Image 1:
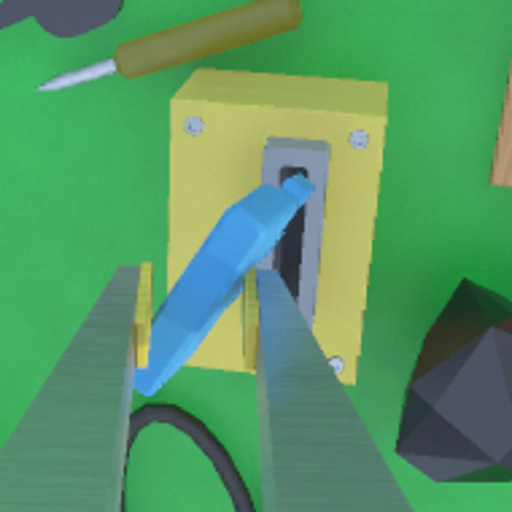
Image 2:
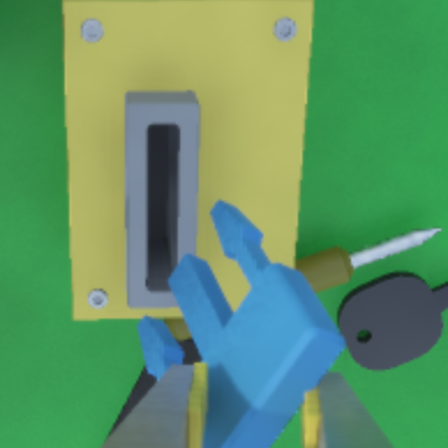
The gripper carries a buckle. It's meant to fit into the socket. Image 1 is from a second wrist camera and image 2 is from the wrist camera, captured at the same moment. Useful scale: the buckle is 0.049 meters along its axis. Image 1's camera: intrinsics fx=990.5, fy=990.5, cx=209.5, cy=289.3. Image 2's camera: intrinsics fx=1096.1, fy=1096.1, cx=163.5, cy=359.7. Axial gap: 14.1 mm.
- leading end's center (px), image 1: [266, 237]
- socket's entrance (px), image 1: [288, 243]
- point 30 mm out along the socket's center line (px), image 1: [274, 298]
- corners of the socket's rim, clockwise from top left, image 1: [279, 165], [309, 167], [296, 316], [268, 313]
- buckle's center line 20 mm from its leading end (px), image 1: [238, 262]
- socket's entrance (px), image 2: [162, 211]
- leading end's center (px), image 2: [186, 269]
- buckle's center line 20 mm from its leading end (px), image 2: [214, 327]
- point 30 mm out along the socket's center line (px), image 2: [173, 275]
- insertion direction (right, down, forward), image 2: [-0.07, -0.50, 0.87]
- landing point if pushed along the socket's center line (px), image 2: [180, 240]
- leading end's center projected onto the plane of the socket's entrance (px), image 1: [273, 215]

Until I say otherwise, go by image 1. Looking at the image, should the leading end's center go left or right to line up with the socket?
right

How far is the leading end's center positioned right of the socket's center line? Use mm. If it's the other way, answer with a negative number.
-4.9

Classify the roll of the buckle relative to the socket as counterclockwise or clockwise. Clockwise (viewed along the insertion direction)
clockwise

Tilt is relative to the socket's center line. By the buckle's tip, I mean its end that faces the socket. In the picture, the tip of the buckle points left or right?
right

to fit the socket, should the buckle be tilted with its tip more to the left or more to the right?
left

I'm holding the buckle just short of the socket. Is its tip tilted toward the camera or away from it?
Away from the camera.

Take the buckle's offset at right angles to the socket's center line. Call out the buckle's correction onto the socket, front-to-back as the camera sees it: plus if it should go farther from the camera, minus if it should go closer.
+5.6 mm

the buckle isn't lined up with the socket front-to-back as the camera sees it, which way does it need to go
back, away from the camera

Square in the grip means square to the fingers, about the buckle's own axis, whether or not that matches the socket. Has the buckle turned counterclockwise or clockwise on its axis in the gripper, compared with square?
clockwise
